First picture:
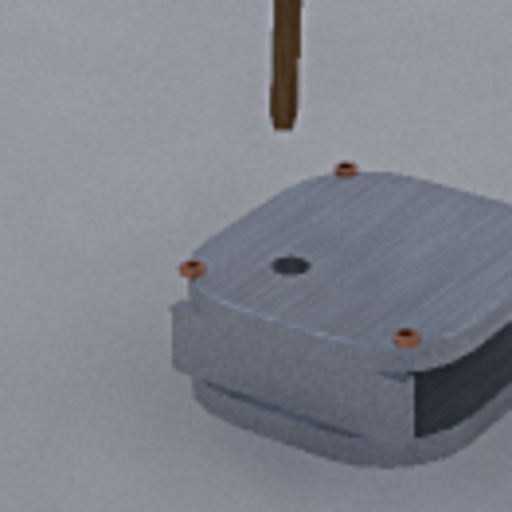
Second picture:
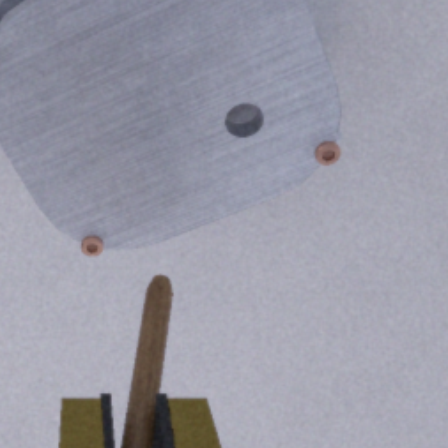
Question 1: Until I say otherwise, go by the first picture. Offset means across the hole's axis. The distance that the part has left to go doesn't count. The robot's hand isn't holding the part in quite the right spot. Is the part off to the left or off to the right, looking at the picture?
It's off to the left.

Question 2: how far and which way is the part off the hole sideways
1.1 mm left

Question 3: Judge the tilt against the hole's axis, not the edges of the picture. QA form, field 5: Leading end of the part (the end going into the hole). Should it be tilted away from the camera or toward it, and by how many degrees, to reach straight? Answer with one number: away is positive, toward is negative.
13°

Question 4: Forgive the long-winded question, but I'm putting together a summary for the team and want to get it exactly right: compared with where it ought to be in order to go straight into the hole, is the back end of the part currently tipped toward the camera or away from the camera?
Away

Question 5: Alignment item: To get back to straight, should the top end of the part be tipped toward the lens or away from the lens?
The top end should be tipped 13° toward the lens.

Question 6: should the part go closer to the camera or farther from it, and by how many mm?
closer to the camera, 30.0 mm

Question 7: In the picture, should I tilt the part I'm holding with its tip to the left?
No

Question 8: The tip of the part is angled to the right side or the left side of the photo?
It is angled to the left side.
